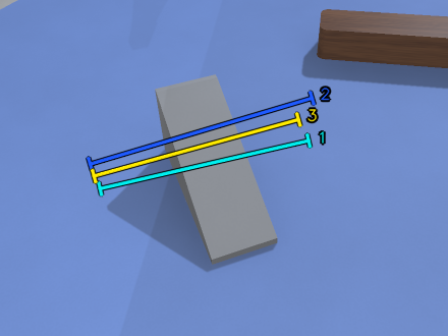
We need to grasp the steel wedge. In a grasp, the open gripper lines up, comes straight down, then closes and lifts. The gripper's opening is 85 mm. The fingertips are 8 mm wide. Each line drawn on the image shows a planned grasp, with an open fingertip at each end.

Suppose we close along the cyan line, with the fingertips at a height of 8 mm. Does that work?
Yes.
